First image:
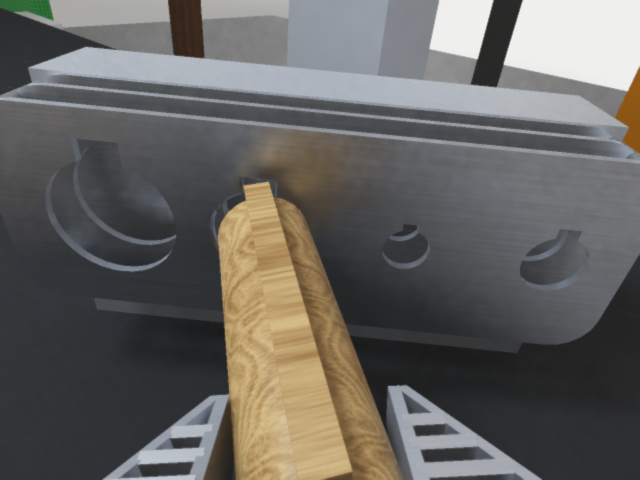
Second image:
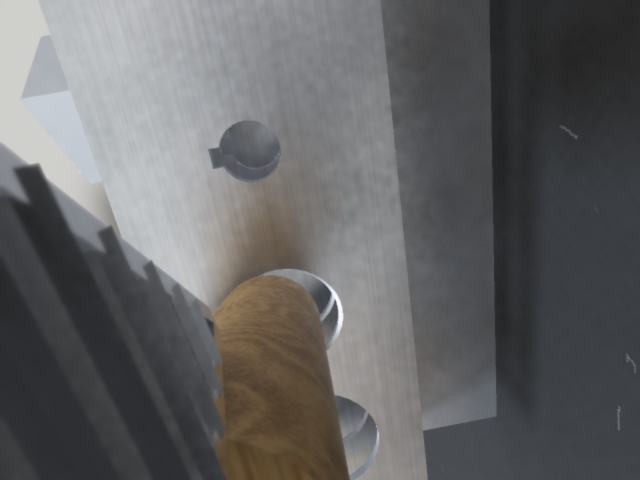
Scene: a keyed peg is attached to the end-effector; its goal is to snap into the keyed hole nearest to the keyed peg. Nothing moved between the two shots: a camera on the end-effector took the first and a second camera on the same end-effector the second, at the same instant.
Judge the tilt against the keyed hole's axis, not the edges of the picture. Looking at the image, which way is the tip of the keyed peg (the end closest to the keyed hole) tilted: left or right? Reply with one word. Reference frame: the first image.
left

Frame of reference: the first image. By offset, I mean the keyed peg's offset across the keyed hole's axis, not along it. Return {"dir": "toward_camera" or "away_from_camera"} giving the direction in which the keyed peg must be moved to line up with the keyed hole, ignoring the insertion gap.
{"dir": "away_from_camera"}

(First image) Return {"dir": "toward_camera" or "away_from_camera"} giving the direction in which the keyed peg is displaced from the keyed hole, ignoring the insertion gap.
{"dir": "toward_camera"}

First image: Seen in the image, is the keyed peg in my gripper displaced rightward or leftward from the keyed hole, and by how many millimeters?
Rightward, 1.9 mm

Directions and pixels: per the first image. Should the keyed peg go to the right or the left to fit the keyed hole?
It should go to the left.

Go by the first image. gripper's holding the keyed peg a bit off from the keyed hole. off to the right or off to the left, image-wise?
to the right

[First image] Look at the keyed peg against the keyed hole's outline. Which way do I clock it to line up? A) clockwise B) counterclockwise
A
